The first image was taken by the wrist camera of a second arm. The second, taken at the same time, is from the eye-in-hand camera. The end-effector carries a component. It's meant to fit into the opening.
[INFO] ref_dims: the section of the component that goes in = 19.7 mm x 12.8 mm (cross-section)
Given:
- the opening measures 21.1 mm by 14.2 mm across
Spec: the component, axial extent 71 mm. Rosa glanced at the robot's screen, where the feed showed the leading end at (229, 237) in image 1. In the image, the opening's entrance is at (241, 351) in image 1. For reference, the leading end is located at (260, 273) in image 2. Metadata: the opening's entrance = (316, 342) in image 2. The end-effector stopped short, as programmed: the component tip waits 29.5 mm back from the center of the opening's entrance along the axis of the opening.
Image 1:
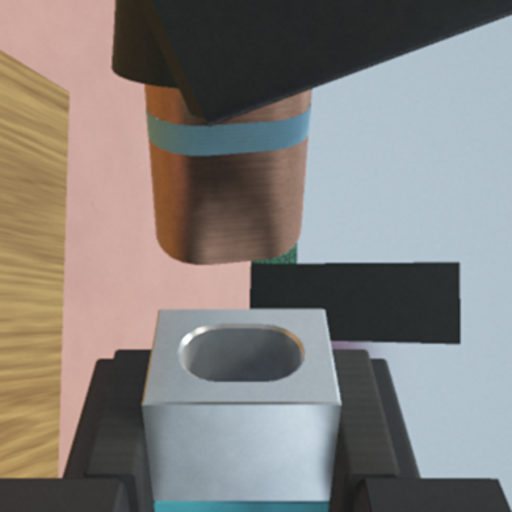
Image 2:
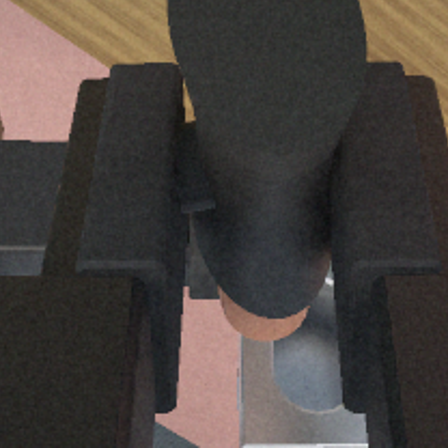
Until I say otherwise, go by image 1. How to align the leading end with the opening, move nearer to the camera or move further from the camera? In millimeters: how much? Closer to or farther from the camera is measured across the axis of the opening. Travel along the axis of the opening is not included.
Further, 10.2 mm
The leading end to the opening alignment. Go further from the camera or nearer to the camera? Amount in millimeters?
Further, 10.2 mm
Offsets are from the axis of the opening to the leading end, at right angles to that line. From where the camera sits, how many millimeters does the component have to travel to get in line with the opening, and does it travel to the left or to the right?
1.8 mm, to the right
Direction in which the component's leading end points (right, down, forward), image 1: [-0.01, 0.81, 0.59]
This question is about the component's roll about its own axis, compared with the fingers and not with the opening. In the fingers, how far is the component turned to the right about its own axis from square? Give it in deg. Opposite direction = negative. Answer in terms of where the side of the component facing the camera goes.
12
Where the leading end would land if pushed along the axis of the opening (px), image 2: (254, 332)
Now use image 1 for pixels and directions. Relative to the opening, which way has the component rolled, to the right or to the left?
Right
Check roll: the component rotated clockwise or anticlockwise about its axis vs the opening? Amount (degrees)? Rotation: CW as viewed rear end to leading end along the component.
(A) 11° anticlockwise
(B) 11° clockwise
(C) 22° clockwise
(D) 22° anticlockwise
A
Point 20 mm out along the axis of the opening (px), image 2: (325, 305)
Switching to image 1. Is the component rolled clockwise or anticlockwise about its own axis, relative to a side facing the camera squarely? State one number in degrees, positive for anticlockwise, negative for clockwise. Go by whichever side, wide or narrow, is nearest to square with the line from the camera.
10
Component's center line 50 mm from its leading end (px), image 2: (263, 121)
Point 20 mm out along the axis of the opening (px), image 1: (241, 255)
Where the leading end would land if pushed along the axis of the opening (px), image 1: (231, 393)
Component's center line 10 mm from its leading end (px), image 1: (229, 171)
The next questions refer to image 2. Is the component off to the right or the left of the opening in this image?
The left
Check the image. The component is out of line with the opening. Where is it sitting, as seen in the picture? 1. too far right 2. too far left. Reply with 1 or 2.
2
